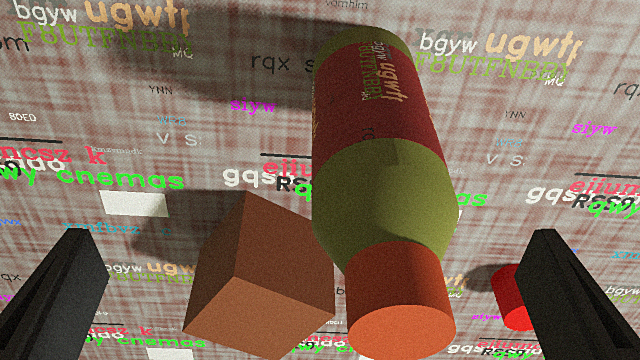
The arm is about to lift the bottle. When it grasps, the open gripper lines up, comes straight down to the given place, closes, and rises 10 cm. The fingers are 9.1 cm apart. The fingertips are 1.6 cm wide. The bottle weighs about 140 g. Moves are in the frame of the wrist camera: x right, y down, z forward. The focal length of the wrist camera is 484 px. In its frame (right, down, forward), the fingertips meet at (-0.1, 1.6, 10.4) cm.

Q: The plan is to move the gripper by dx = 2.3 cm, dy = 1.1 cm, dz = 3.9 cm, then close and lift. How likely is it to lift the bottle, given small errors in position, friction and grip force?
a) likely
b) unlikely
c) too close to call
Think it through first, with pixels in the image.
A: Open fingertips: (238, 268) and (544, 268)
Their height above the table: 11.2 cm
Way in: clear.
The fingers overlap it by 2.3 cm from their tips.
Width at the pads: 2.7 cm
Once gripped, the pads press on it head-on.
Weight: about 140 g
Center of mass: (374, 151), 0.1 cm horizontally from the middle of where it's gripped
The pads can hold that.
Answer: a
